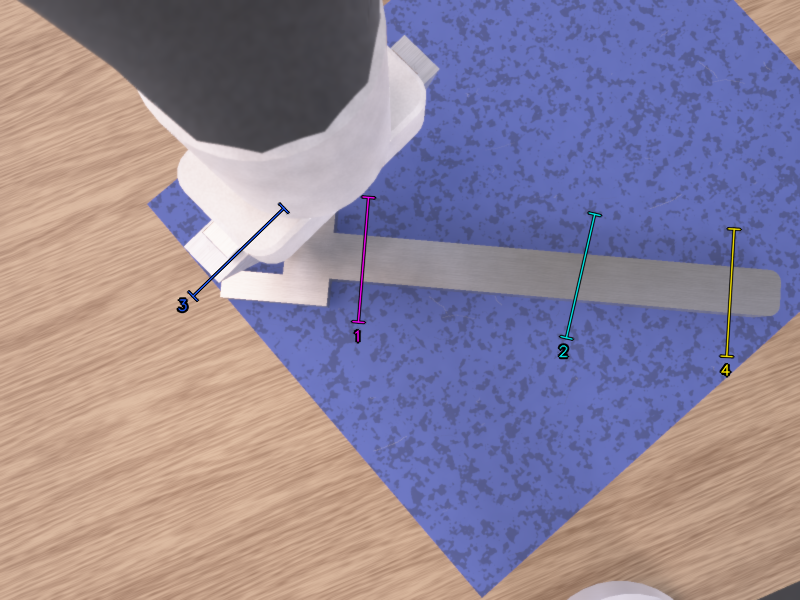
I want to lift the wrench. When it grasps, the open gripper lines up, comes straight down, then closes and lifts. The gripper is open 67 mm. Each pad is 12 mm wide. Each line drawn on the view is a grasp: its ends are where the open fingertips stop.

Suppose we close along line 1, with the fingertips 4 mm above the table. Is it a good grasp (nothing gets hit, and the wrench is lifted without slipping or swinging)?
No
